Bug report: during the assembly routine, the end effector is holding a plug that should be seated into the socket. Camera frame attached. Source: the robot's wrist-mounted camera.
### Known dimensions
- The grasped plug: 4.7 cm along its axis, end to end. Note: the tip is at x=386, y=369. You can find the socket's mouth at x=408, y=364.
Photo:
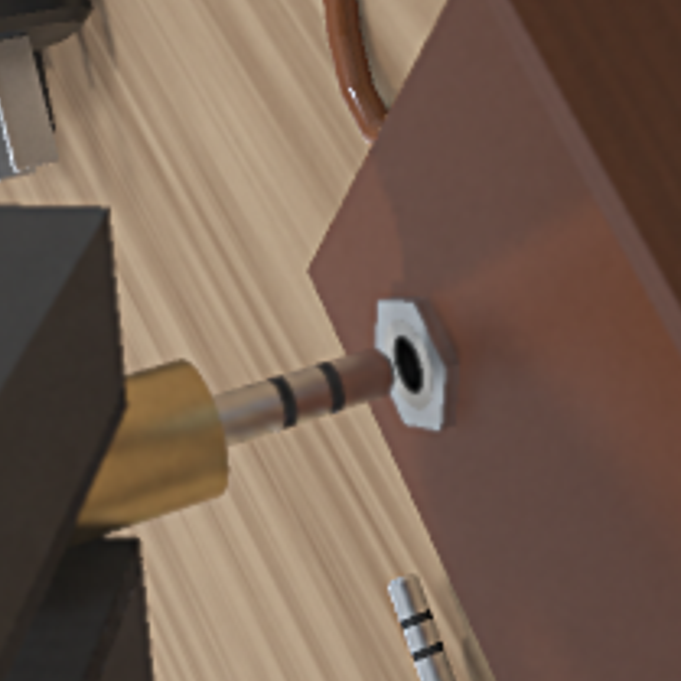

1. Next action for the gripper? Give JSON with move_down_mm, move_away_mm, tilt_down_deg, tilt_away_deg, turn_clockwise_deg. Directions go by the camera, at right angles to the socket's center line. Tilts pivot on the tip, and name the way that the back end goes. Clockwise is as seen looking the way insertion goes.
{"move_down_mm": 0.1, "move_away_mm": -0.1, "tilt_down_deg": 0, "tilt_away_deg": 0, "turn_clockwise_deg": 0}
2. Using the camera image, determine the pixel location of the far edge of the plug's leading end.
x=379, y=372
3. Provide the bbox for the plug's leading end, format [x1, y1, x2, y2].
[377, 352, 395, 386]
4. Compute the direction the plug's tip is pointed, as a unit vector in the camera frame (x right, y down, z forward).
[0.85, -0.21, 0.49]
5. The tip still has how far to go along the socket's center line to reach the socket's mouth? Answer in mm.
2 mm
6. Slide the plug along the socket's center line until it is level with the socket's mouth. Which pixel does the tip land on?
x=407, y=363
